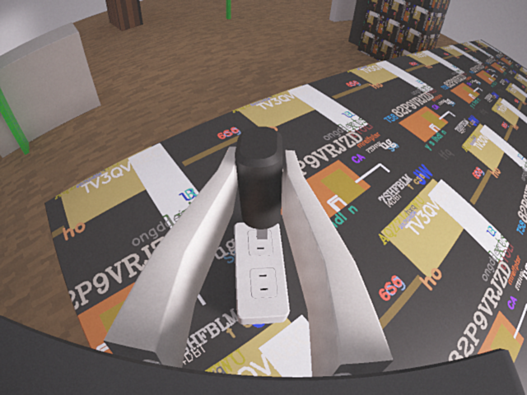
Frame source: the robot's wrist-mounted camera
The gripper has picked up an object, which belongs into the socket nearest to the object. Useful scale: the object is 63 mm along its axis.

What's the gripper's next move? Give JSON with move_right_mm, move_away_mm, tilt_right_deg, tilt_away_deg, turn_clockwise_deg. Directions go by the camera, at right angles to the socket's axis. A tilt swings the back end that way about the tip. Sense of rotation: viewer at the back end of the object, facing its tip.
{"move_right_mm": 5.0, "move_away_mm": 1.8, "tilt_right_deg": 5, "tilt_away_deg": -6, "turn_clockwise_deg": -7}
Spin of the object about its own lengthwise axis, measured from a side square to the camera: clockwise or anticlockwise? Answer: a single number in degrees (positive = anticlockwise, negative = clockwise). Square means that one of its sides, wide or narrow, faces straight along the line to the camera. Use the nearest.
-4
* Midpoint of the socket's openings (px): (263, 282)
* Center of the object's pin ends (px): (262, 230)
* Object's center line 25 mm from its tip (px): (261, 201)
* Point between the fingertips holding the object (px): (260, 168)
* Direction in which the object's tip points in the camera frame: [0.04, 0.71, 0.70]
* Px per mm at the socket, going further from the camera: 1.1
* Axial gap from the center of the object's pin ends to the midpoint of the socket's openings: 87.2 mm
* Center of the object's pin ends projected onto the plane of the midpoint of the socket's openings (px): (257, 283)
